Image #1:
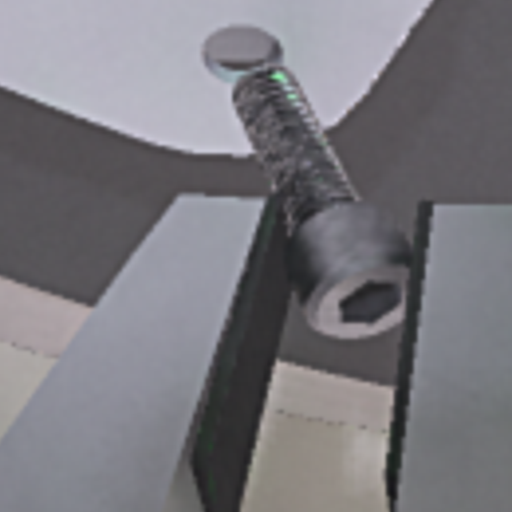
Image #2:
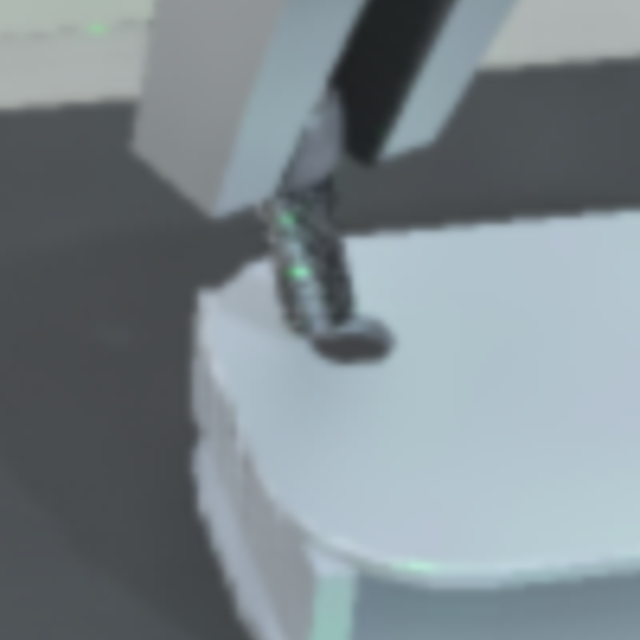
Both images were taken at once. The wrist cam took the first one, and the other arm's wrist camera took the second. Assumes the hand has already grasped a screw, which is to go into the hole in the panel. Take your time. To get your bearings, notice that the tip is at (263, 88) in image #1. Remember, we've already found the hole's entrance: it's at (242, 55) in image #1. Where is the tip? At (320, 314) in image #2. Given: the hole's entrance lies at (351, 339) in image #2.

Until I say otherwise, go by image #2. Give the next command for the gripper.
Tilt the screw's back end 12° right and 14° away from the camera, pivoting on its tip. Shift the screw 2.6 mm right. Then slide it straight in.
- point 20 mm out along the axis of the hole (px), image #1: (237, 233)
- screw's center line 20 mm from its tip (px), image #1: (346, 255)
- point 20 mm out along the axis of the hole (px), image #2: (373, 124)
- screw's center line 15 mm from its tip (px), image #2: (292, 183)
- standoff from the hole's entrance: 2.0 mm
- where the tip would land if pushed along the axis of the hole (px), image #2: (318, 334)
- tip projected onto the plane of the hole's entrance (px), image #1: (263, 72)
